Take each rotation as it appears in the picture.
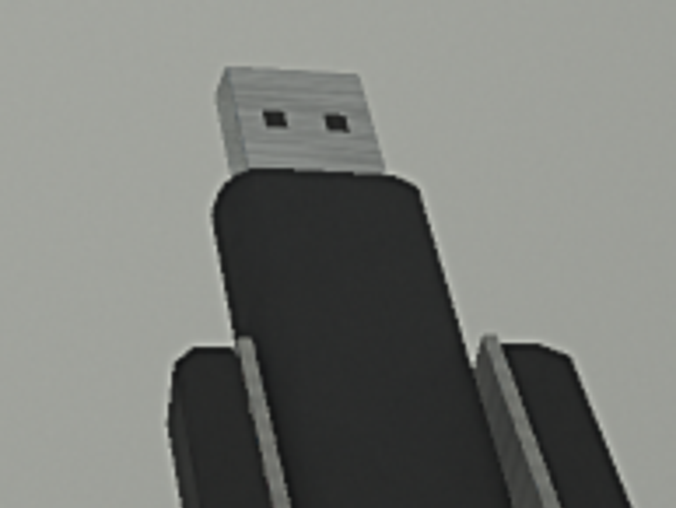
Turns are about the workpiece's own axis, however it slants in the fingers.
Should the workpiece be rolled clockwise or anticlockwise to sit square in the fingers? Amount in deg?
7° anticlockwise

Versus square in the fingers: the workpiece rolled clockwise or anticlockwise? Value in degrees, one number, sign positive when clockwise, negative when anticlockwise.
7
